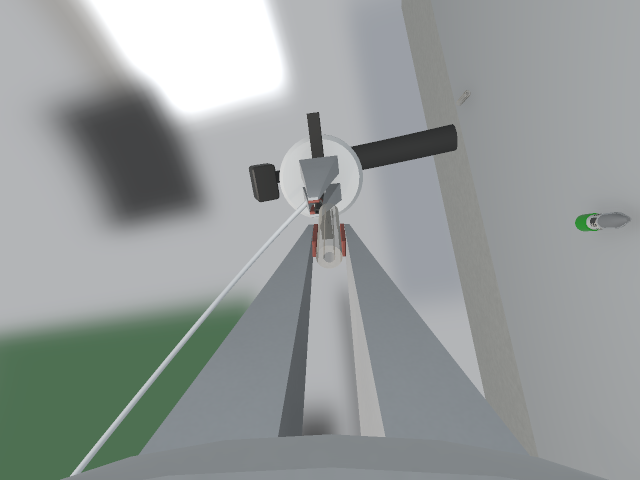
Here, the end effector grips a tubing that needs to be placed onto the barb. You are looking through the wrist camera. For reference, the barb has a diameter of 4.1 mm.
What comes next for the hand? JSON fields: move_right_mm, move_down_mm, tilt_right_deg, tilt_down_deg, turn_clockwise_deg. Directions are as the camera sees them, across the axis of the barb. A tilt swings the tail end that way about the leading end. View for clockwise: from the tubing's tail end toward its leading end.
{"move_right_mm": -7.0, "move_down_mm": 5.2, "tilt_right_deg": -1, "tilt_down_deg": -6, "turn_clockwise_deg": 0}
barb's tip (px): (317, 211)
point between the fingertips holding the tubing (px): (329, 230)
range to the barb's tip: 18.2 cm
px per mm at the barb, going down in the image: 1.7
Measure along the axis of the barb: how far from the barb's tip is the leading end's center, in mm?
Can't tell exactly when looking along the axis: probably 12 to 32 mm. A side view would settle it.
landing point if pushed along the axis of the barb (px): (329, 202)
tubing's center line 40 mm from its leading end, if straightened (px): (327, 237)
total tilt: 6 degrees
